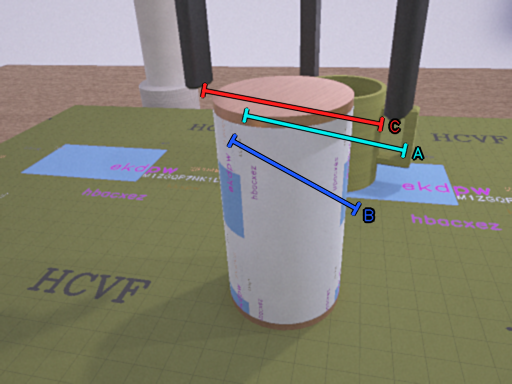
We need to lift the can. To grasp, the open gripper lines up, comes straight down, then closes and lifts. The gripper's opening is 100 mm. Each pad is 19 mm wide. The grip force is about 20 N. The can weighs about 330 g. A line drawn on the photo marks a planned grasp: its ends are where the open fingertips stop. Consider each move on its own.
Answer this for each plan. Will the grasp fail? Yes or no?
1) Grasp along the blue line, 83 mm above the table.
No
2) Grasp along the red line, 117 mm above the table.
No
